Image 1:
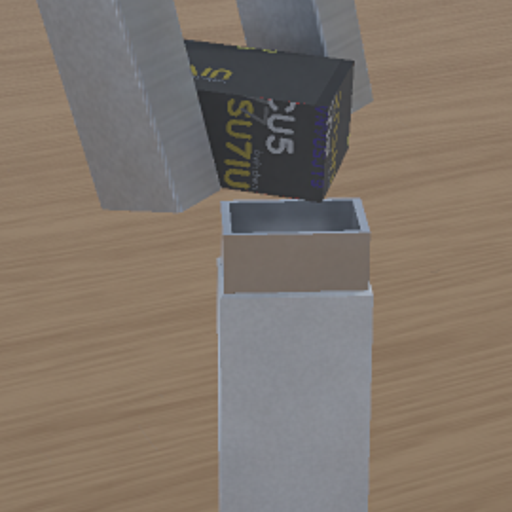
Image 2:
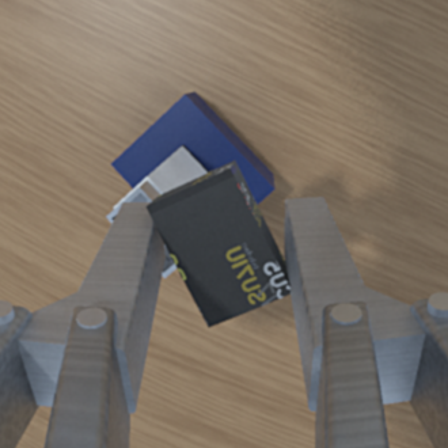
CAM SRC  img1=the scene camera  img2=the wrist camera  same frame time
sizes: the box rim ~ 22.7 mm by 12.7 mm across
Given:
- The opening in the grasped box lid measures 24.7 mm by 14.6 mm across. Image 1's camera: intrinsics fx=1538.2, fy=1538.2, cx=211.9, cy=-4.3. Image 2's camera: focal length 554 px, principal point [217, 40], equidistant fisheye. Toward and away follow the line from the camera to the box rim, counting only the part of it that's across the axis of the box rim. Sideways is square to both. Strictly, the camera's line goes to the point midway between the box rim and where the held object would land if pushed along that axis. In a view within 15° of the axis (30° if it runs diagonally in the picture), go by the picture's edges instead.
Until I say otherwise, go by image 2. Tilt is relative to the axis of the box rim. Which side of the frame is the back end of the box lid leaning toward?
Left
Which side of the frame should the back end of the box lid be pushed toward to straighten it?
Right
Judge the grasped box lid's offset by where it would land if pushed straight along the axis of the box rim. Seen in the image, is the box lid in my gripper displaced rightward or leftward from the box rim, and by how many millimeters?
Rightward, 16.1 mm
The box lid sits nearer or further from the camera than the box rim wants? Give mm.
Nearer, 13.7 mm.
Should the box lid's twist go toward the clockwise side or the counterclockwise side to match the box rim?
counterclockwise
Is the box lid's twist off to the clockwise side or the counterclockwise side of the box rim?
clockwise
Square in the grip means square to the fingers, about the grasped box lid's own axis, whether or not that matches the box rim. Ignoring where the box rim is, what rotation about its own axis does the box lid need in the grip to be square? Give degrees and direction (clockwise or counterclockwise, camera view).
24° clockwise
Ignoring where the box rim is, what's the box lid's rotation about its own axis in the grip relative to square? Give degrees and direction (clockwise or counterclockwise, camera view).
24° counterclockwise
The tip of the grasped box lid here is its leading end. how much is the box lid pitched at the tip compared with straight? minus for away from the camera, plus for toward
-2°
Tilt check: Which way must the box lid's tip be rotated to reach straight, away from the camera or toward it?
The tip must be rotated 2° toward the camera.
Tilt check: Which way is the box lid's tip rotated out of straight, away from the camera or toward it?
The tip is rotated 2° away from the camera.
